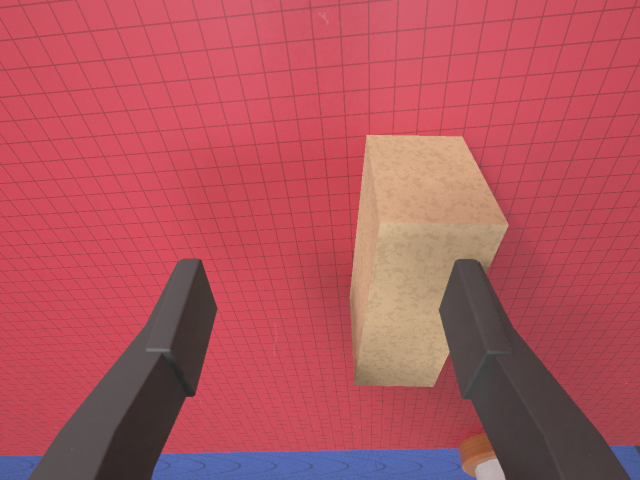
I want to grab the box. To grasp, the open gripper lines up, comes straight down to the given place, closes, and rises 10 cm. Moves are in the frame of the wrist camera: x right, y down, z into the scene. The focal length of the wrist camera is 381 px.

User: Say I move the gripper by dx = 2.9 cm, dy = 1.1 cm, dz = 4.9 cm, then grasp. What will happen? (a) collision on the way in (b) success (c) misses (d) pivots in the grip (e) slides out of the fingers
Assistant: b

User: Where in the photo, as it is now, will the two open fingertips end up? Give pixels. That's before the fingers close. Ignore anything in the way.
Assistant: [302, 296] and [472, 297]

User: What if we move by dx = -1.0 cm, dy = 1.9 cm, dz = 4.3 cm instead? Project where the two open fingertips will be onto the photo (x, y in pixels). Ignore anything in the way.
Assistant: [215, 314] and [390, 315]

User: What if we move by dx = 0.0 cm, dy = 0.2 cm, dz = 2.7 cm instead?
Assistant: [229, 281] and [423, 282]

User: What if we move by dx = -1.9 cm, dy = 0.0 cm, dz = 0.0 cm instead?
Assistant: [153, 285] and [388, 286]

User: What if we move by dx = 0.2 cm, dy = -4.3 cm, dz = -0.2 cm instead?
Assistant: [213, 155] and [453, 154]

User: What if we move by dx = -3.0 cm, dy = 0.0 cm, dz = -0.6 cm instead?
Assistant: [113, 287] and [358, 288]

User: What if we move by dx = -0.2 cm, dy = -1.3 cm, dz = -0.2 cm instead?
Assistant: [201, 247] and [439, 247]

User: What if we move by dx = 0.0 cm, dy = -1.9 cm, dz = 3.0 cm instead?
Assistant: [231, 230] and [422, 230]

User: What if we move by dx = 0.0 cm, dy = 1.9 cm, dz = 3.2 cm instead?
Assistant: [232, 321] and [420, 321]
